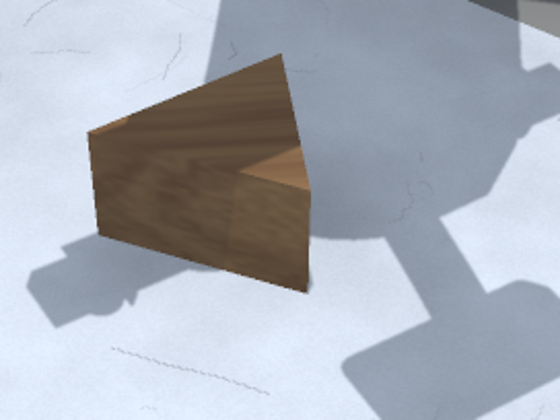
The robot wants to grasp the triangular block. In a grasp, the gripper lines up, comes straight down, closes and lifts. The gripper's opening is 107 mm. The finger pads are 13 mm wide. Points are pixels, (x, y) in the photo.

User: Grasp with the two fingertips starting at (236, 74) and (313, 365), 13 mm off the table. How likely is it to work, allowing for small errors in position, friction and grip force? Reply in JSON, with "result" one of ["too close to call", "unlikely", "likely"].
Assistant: {"result": "likely"}
